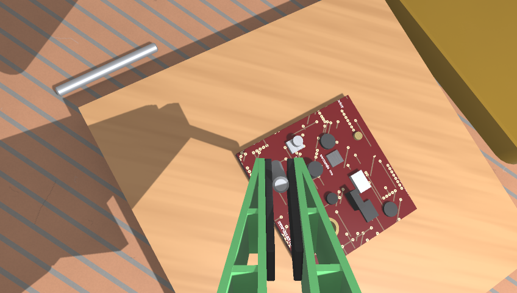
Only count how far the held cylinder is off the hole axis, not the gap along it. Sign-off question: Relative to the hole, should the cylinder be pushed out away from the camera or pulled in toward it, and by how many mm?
Out away from the camera, 15.3 mm
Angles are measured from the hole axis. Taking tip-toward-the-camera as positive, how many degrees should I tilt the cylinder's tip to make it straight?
18 degrees
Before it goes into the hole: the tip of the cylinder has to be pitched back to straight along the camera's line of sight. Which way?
Toward the lens
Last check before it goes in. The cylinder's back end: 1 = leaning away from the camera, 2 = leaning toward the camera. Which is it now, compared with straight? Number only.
2
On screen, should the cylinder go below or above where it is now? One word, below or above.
below
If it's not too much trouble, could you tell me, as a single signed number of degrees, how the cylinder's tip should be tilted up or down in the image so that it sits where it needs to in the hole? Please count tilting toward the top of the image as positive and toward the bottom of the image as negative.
-11°
